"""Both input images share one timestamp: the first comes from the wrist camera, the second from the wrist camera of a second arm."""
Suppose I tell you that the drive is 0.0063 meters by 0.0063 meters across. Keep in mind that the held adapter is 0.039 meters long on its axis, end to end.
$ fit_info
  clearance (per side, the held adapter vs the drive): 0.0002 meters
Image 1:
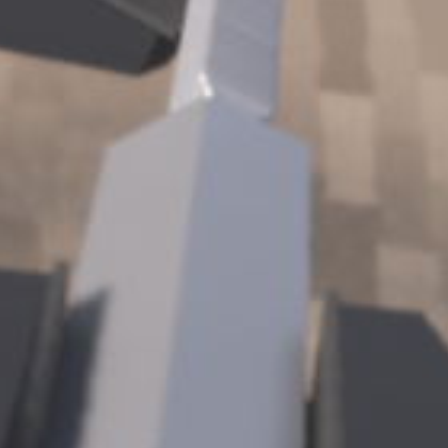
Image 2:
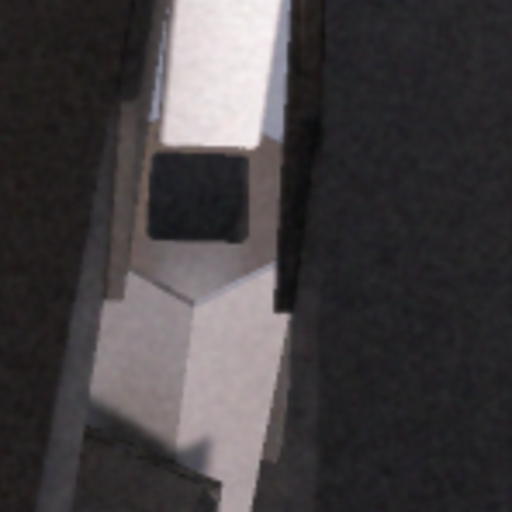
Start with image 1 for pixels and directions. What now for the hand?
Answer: It's lined up and straight, so push it straight on.
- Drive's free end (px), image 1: (218, 132)
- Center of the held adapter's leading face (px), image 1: (211, 195)
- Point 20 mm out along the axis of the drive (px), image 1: (201, 275)
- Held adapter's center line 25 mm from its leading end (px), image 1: (184, 409)
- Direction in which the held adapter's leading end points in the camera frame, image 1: [-0.01, -0.49, 0.87]
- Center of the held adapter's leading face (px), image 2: (198, 196)
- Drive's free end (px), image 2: (209, 114)
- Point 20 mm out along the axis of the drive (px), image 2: (188, 278)
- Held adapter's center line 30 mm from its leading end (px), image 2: (172, 409)
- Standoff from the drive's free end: 9.5 mm
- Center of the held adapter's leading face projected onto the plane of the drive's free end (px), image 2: (209, 114)
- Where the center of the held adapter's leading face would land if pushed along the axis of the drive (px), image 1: (218, 132)
